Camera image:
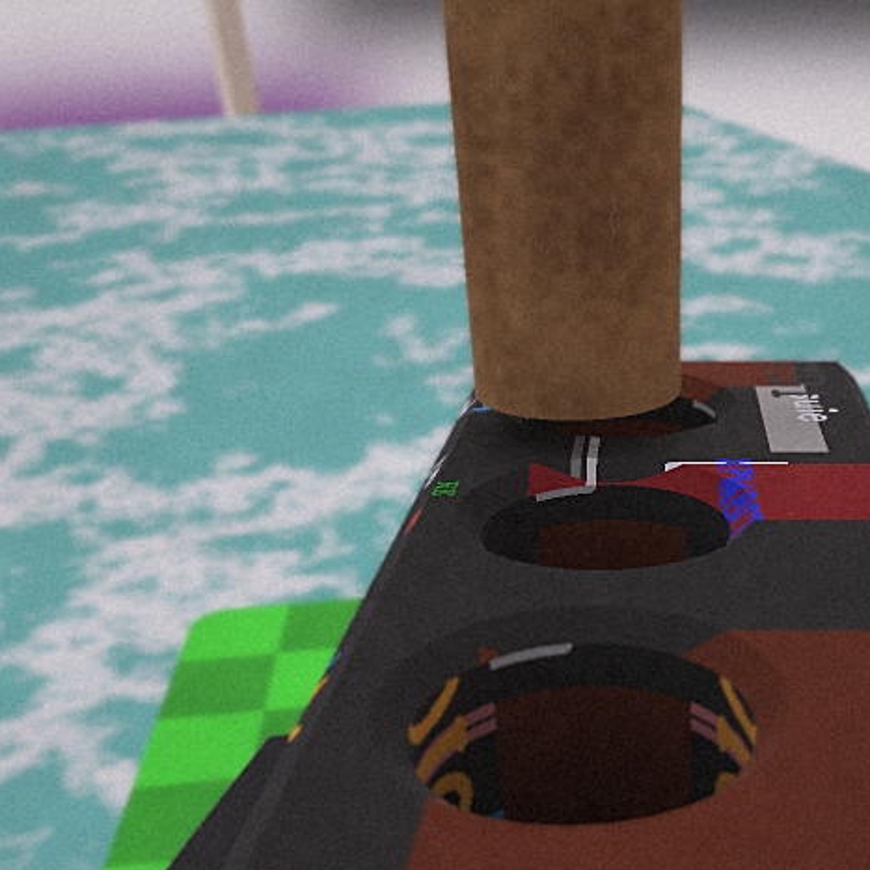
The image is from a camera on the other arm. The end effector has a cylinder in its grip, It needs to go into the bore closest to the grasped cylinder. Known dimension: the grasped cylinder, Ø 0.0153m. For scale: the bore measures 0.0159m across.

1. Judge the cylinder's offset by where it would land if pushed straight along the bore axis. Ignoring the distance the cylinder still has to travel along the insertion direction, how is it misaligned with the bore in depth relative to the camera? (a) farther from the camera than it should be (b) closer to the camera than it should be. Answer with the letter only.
b
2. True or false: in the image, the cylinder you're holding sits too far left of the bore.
True
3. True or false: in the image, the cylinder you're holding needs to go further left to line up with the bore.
False
